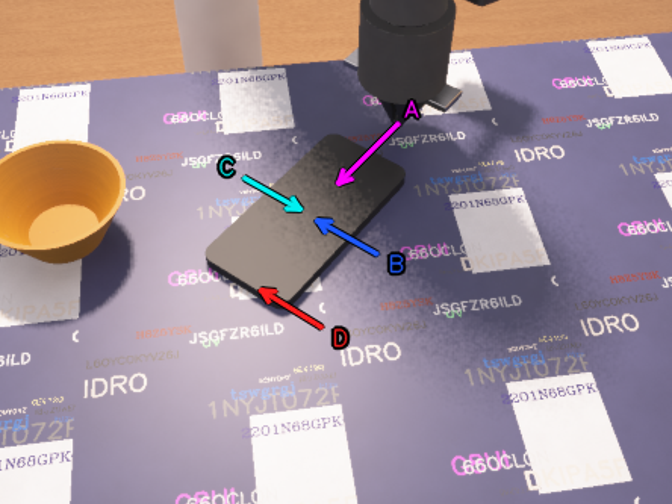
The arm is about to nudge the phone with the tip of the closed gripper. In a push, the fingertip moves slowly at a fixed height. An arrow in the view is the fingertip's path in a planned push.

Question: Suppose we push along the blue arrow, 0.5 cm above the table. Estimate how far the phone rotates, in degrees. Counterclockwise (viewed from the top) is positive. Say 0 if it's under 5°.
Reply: 0
